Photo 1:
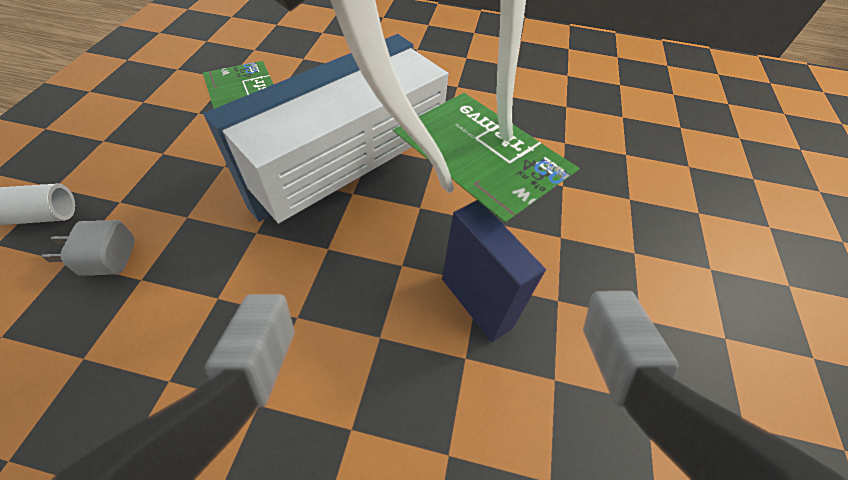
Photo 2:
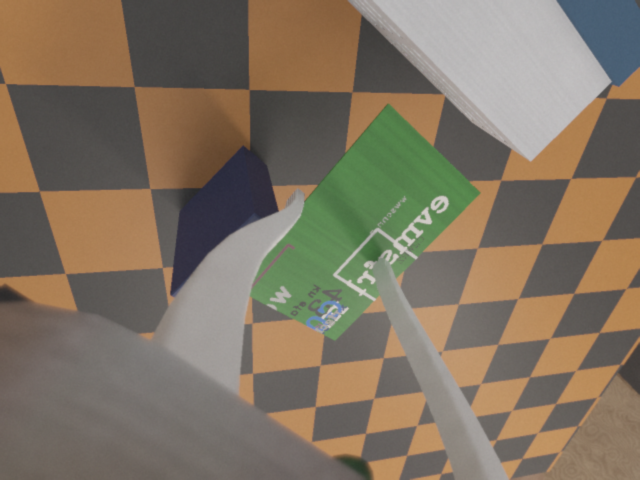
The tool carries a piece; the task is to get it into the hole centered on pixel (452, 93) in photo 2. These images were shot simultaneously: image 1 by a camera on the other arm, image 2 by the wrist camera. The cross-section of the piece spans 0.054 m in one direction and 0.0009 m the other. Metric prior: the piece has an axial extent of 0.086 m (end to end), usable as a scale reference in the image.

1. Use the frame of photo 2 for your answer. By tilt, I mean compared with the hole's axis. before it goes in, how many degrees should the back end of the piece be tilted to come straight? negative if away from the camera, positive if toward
-4°
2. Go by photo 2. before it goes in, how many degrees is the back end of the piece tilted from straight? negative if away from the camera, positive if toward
+4°
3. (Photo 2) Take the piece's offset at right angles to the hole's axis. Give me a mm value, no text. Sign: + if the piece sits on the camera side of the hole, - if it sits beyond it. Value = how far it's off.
16
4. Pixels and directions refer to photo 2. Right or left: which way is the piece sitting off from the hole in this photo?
right
